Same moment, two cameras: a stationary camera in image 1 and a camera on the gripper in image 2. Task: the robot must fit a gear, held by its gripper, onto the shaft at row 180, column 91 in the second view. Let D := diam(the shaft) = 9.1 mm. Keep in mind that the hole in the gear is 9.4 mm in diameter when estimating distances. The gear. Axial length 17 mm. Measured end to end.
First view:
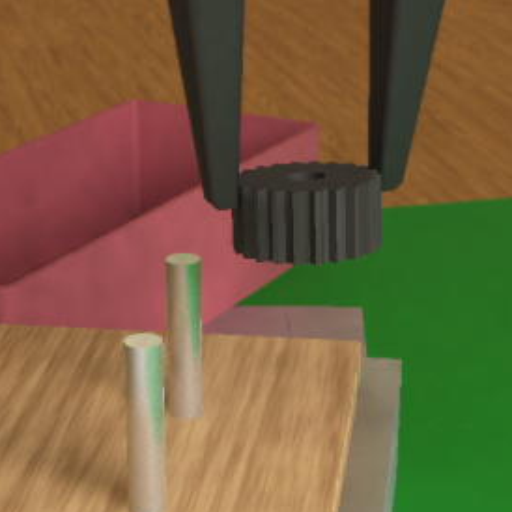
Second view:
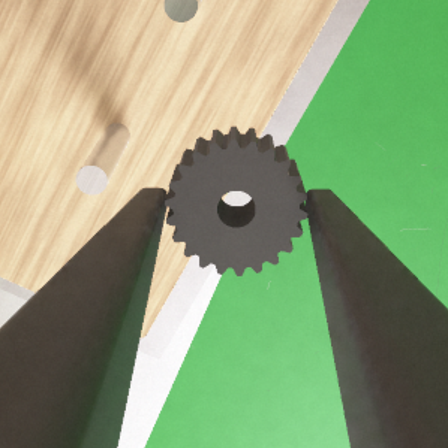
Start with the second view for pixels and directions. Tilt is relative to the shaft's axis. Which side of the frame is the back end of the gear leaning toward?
Left
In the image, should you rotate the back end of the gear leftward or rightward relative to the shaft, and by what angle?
Rightward, 2°
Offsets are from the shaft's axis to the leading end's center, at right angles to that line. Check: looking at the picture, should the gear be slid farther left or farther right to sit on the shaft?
Farther left
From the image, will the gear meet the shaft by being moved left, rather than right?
Yes
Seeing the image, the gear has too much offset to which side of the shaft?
The right
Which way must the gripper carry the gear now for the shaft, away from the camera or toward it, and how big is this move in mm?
Away from the camera, 15.8 mm.
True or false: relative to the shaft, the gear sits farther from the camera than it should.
False
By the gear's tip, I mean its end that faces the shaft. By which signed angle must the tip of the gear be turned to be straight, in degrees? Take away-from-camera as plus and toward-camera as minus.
-5°
